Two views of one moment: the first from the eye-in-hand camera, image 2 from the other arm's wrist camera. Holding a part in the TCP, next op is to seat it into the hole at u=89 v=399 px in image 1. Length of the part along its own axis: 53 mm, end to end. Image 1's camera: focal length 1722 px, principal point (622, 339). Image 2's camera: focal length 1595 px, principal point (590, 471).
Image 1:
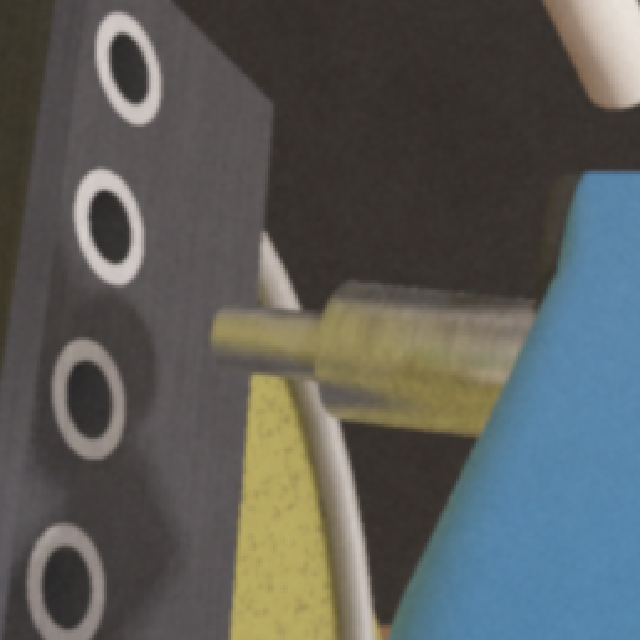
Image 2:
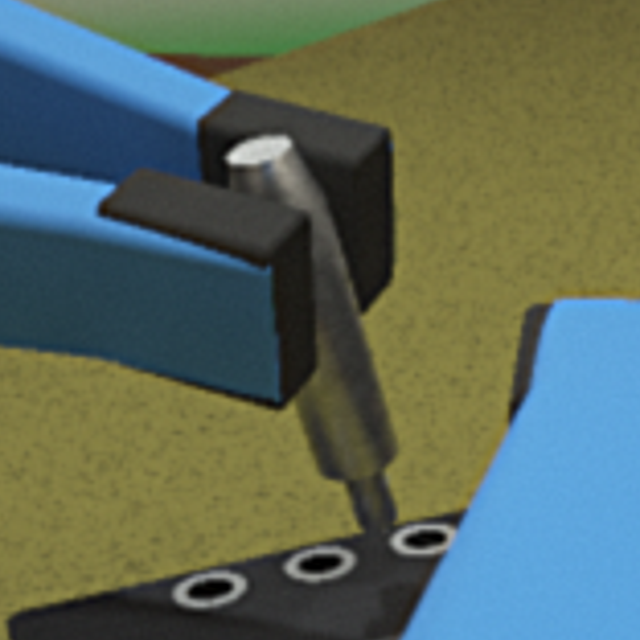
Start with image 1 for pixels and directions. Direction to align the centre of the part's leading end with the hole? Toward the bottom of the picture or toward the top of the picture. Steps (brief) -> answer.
Leading end at (218, 335), hole at (89, 399)
Gap along the axis ≈ 6.8 mm
Pushed straight in, it lands at (144, 346)
Its miss has a component of 44.4 px toward the top of the picture
Scale that way ≈ 12.69 px/mm
Offset = 44.4 / 12.69 = 3.5 mm
Answer: down
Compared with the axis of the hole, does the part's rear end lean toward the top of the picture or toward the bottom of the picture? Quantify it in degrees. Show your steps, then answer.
Leading end at (218, 335)
20 mm back along its center line: (452, 362)
If it were straight, that would be at (448, 301)
The difference has a component of 61.0 px toward the bottom of the picture
At about 13.0 px/mm, that's 61.0 / 13.0 = 4.7 mm
Its rear end leans asin(4.7 / 20) = 14° that way, so its leading end points toward the top of the picture
Answer: down, 14 degrees
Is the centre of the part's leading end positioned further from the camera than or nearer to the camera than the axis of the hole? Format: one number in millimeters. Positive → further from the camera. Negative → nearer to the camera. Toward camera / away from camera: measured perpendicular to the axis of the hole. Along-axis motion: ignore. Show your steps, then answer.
Image 1: leading end at (218, 335), hole at (89, 399)
Image 2: leading end at (379, 524), hole at (320, 563)
Let g be the gap along the axis, d the offset away from image 1's camera, and s the offset downward in image 1
s ≈ -3.5 mm
In image 1 it looks 10.5 mm out along the axis: 0.83 g + 0.56 d + 0.01 s = 10.5
In image 2 it looks 4.0 mm out along the axis: 0.89 g - 0.35 d - 0.28 s = 4.0
Solving: g = 6.8 mm, d = 8.7 mm
Answer: 8.7
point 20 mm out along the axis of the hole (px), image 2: (302, 424)
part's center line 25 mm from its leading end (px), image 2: (327, 361)
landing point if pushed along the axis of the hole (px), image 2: (384, 571)
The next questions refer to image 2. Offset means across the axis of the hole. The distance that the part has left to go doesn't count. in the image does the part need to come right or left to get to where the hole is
left
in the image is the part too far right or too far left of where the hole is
too far right
